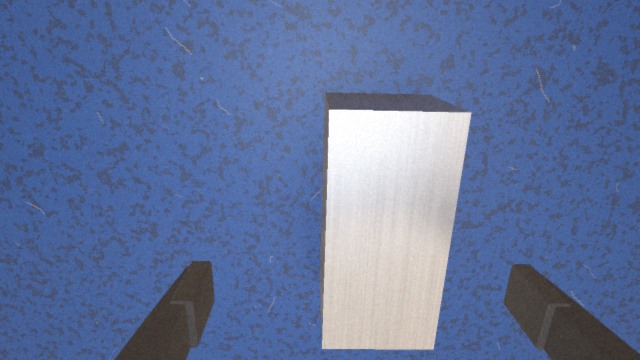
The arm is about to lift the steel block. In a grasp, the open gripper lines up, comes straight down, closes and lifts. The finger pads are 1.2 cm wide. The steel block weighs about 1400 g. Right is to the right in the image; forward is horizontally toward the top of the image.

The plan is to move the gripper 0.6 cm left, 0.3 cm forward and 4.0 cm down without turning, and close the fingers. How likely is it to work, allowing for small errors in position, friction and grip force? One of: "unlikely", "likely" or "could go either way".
likely

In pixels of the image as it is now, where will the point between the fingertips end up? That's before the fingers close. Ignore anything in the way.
[335, 218]

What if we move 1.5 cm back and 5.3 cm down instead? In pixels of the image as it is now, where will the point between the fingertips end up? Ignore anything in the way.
[346, 242]
